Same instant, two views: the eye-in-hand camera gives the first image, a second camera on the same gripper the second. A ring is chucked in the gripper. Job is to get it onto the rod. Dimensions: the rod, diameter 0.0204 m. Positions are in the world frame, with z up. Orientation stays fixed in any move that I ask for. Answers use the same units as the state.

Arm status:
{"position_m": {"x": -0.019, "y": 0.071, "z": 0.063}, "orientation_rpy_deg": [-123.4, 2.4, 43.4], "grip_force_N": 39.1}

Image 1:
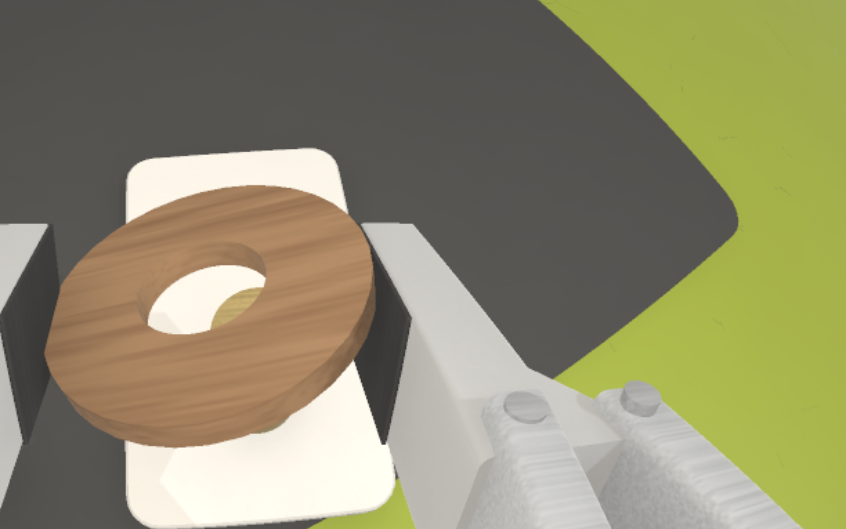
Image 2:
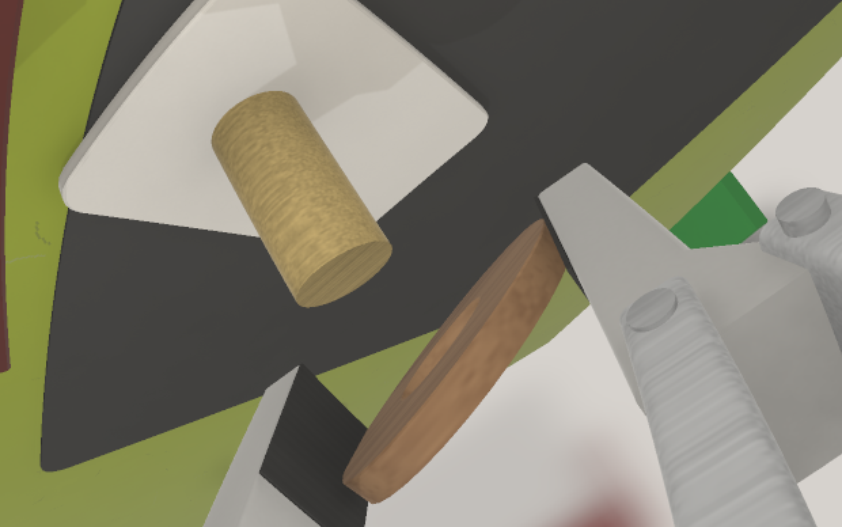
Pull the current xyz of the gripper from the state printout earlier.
{"x": -0.019, "y": 0.071, "z": 0.063}
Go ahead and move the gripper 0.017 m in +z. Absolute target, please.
{"x": -0.019, "y": 0.071, "z": 0.080}
